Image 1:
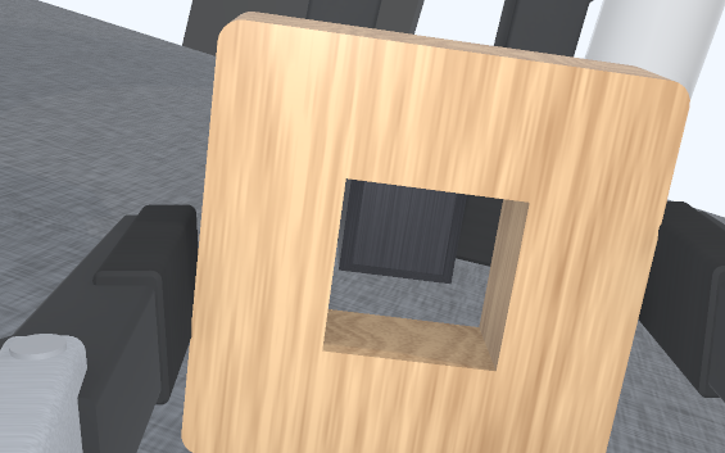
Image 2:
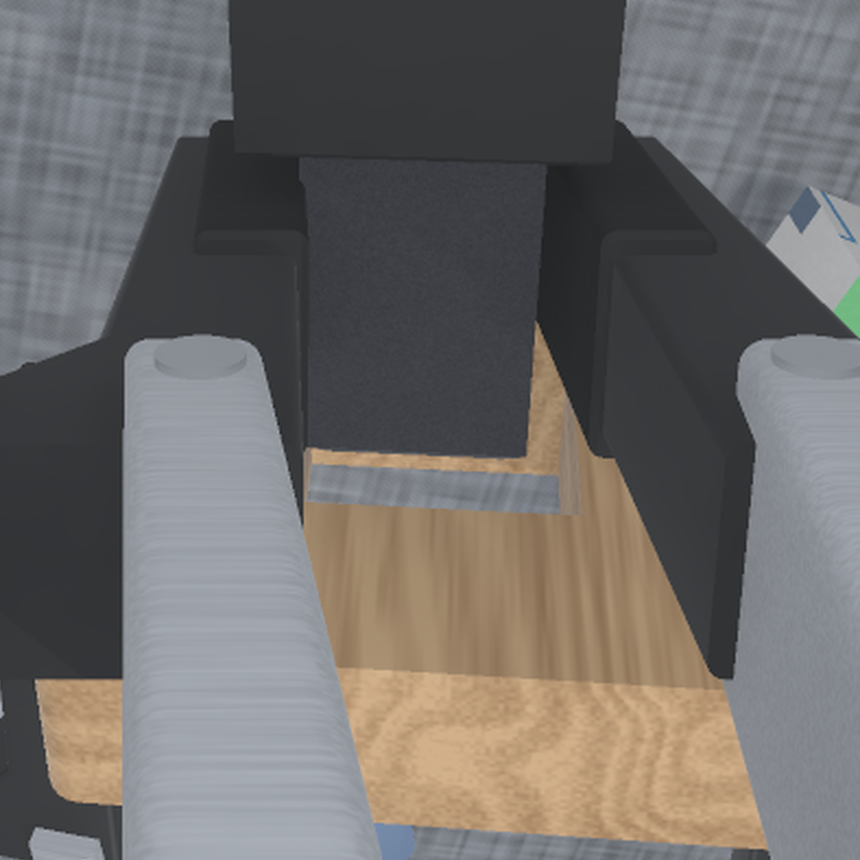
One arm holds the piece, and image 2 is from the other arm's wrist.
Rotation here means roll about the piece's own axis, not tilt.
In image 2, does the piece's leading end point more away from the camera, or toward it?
Toward
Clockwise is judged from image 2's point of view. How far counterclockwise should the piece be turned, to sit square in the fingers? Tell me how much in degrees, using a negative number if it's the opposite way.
-7.9
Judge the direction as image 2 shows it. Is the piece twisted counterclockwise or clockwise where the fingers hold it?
Counterclockwise
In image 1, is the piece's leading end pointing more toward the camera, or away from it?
Away
